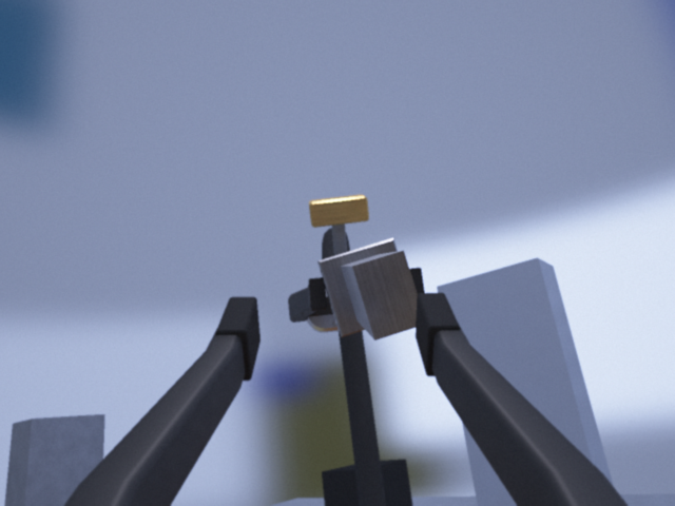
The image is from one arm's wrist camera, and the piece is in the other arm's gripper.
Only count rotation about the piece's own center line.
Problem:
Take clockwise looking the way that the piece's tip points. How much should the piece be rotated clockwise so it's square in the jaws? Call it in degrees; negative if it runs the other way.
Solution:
-11
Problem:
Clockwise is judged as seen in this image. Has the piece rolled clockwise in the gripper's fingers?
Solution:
no
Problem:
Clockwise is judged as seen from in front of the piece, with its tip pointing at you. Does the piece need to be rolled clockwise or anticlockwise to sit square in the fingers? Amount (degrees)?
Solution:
11° clockwise
